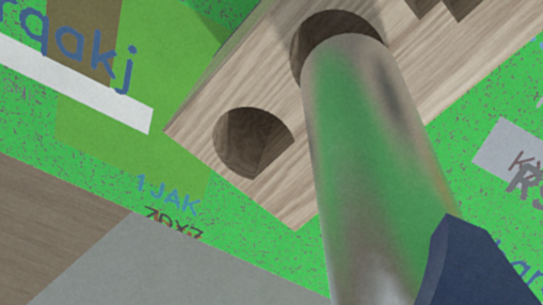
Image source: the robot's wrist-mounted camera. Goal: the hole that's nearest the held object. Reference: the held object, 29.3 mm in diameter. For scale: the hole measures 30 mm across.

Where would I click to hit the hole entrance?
[339, 63]
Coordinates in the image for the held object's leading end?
[350, 82]
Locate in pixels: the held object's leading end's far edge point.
[344, 121]
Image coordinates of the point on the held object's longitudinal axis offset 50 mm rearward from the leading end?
[380, 187]
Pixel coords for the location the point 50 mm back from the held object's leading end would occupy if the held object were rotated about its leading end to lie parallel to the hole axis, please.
[340, 171]
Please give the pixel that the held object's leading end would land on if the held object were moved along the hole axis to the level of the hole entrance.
[351, 70]
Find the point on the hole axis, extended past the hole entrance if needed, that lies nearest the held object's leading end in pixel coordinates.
[337, 75]
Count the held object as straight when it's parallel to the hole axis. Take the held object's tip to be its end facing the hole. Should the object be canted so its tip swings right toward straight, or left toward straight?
Right
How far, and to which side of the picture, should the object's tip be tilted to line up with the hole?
10.8° to the right
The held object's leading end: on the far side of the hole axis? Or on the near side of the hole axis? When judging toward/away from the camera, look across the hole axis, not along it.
Far side
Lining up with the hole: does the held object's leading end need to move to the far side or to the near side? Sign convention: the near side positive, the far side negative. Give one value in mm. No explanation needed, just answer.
1
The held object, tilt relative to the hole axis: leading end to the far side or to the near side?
Near side
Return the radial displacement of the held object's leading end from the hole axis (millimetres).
4 mm
